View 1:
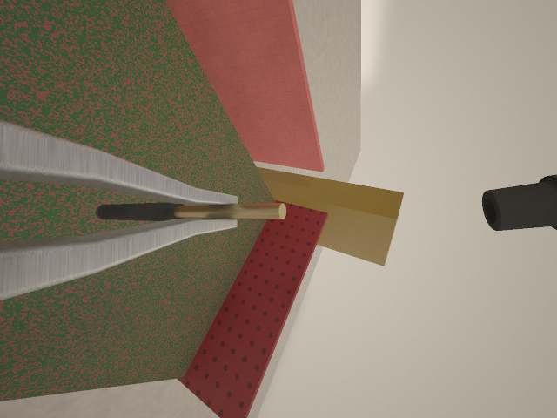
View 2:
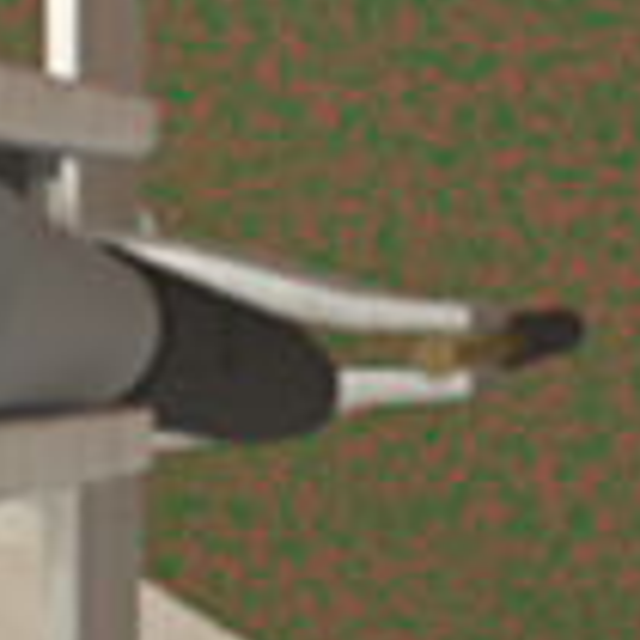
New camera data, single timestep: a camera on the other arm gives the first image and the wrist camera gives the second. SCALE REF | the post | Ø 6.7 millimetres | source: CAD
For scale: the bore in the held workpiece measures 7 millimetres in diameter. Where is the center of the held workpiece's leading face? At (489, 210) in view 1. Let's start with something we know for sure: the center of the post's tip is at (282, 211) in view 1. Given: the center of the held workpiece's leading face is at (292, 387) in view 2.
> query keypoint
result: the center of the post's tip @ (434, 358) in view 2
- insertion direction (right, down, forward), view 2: [0.21, 0.02, 0.98]
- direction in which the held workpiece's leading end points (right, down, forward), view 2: [0.19, 0.16, 0.97]
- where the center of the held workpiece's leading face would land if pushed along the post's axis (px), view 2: (423, 359)

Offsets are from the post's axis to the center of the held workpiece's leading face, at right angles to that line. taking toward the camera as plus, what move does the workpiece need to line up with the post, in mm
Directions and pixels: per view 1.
-1.8 mm

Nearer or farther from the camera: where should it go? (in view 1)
farther
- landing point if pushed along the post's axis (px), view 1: (280, 211)
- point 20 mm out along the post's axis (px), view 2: (403, 365)

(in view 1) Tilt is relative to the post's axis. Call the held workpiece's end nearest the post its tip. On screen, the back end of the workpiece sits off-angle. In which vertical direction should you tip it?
Down
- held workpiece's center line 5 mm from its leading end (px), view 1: (515, 207)

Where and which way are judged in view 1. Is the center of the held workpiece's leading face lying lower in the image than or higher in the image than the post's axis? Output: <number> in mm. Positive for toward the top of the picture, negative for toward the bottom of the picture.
-0.1
